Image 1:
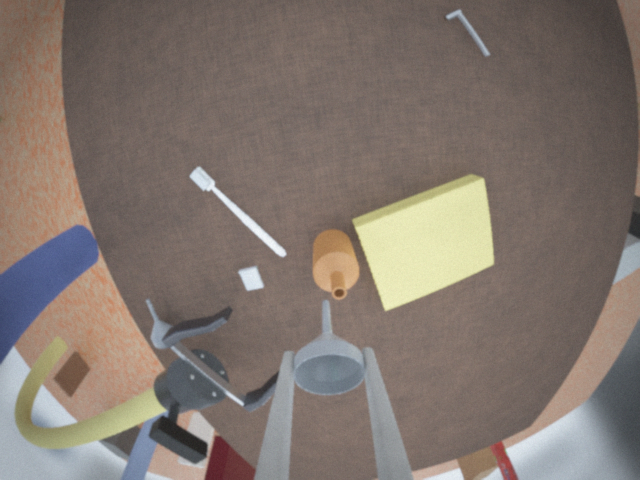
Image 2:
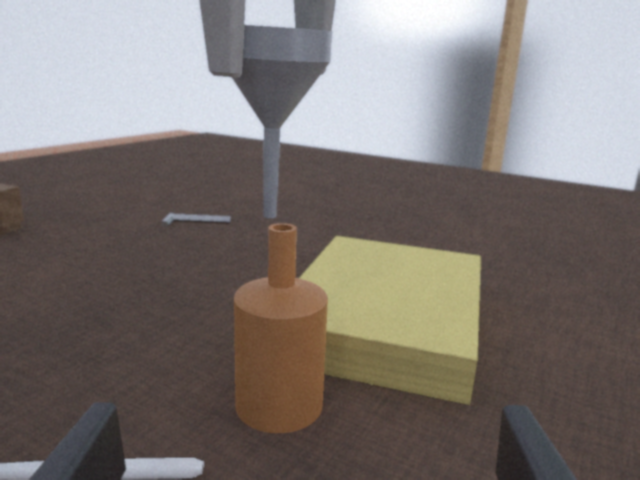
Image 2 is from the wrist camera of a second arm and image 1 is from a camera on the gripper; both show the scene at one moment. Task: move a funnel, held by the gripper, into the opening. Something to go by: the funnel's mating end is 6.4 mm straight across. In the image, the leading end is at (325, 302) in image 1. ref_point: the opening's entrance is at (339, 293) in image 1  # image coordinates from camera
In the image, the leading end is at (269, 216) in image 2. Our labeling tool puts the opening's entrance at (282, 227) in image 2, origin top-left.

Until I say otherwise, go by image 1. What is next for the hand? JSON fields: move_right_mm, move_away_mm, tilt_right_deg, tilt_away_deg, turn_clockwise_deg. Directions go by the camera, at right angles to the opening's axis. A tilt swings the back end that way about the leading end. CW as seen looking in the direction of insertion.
{"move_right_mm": 11.3, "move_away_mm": -1.9, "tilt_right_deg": 1, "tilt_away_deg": -2, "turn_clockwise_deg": 0}
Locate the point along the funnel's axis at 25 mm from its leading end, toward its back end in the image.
(326, 324)
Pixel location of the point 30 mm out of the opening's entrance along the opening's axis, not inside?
(342, 317)
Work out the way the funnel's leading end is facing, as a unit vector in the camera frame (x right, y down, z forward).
[-0.01, -0.41, 0.91]
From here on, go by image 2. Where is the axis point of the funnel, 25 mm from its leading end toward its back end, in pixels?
(271, 153)
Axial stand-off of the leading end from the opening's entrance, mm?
8.2 mm
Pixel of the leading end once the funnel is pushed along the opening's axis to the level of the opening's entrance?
(269, 235)
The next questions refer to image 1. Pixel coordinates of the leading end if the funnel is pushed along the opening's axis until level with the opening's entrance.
(325, 296)
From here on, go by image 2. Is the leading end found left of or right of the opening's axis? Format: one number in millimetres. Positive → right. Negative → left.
-5.3
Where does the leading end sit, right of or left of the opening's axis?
left
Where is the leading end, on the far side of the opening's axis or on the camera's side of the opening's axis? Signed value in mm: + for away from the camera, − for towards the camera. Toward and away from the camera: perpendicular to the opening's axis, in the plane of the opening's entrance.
-10.2
